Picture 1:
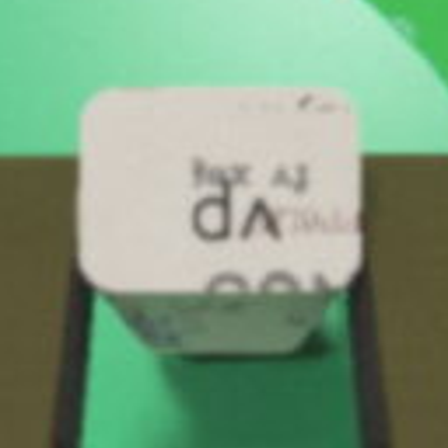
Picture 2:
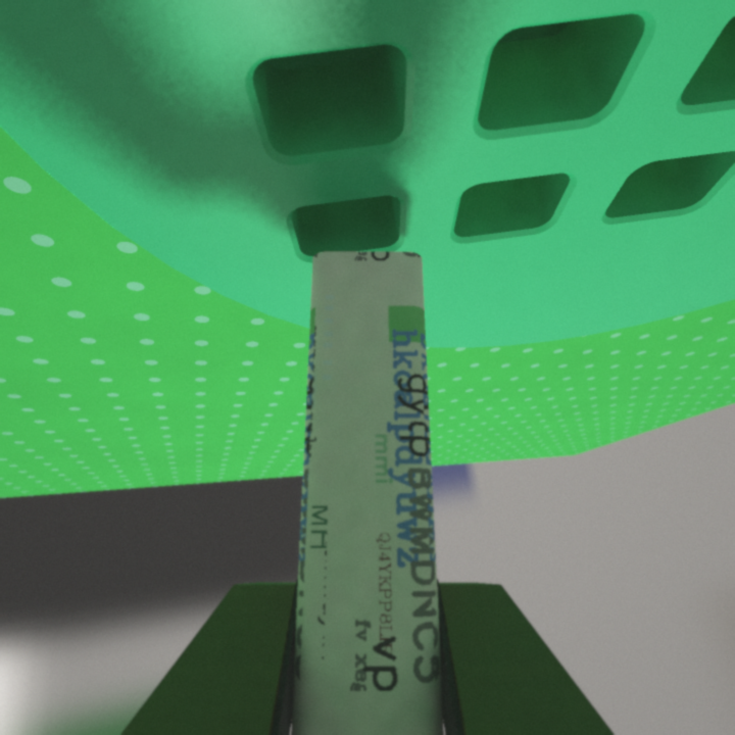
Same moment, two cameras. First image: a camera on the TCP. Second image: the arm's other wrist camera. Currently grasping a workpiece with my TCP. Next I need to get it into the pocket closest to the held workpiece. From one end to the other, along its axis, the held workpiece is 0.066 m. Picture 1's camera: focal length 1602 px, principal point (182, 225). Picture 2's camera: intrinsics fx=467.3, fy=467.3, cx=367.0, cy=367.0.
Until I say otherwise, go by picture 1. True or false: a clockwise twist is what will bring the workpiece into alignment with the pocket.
False
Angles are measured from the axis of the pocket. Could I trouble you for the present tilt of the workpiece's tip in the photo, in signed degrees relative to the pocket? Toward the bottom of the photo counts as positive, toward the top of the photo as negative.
+2°
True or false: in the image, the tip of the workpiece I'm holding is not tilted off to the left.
False
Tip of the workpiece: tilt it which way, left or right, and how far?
7° to the right
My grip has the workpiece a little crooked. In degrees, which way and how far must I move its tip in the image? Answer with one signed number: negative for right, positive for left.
-7°
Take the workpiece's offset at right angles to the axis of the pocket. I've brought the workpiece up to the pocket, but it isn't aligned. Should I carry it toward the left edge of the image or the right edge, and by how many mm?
The right edge, 2.2 mm
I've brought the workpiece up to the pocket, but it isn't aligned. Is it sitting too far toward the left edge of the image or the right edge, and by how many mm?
The left edge, 2.2 mm
